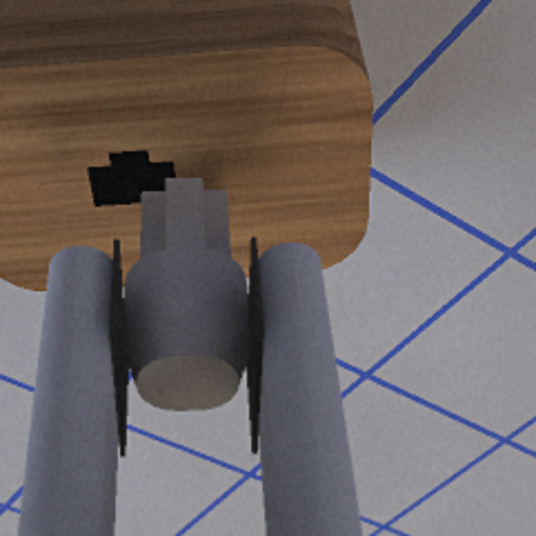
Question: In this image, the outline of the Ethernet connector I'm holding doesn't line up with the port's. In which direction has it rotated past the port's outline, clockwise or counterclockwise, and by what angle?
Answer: Clockwise, 4.5°.
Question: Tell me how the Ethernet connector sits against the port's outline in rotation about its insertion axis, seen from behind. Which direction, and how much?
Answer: Clockwise, 4.5 degrees
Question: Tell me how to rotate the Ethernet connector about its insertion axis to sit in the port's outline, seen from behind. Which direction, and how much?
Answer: Counterclockwise, 4.5 degrees
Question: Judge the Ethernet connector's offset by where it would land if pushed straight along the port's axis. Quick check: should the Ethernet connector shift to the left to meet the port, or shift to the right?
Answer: It should shift to the left.
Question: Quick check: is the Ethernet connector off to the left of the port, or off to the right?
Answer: It's off to the right.
